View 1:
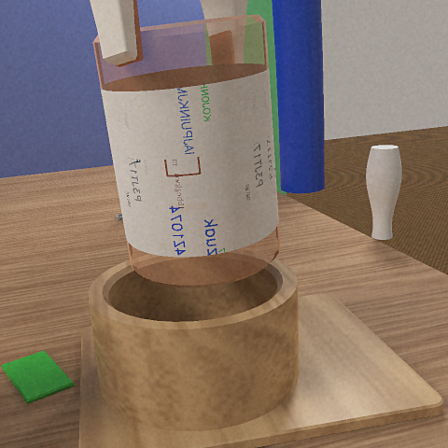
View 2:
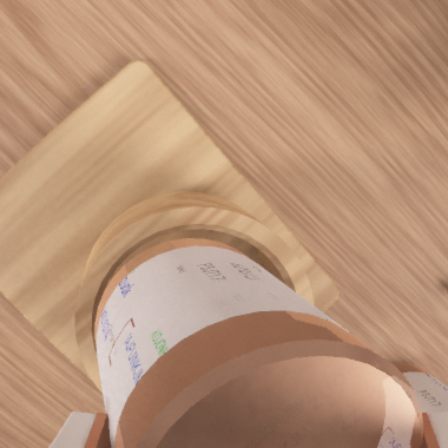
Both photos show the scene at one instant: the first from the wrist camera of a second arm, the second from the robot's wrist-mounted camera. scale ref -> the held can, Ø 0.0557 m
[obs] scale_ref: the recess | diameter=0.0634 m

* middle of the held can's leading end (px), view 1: [205, 254]
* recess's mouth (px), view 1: [192, 281]
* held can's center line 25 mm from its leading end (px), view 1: [197, 191]
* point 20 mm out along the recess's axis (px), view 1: [188, 230]
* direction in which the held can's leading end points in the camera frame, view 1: [0.12, 0.93, 0.36]
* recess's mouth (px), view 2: [198, 327]
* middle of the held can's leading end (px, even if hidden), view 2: [188, 327]
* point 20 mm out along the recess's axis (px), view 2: [207, 352]
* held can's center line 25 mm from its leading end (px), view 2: [208, 361]
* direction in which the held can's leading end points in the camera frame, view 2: [-0.33, -0.08, 0.94]
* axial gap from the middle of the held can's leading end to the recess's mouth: 10 mm
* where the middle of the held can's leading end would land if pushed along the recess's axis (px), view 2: [184, 316]
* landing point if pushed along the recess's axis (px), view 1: [206, 278]
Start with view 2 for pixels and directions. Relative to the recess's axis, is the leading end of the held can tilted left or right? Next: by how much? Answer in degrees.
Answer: left, 5°
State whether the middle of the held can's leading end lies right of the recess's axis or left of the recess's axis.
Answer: left
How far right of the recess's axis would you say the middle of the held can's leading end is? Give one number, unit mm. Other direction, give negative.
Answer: -3
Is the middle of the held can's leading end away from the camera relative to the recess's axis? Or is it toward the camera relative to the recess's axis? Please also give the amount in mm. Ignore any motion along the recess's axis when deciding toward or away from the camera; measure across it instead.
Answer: toward, 5 mm
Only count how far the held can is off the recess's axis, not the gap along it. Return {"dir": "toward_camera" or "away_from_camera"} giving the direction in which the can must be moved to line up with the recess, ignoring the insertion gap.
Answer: {"dir": "away_from_camera"}
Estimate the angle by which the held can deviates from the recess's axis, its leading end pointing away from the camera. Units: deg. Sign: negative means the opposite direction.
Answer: -2
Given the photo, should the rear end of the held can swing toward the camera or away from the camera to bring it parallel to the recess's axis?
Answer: toward
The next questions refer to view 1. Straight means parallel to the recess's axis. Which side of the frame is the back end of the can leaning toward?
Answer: Left
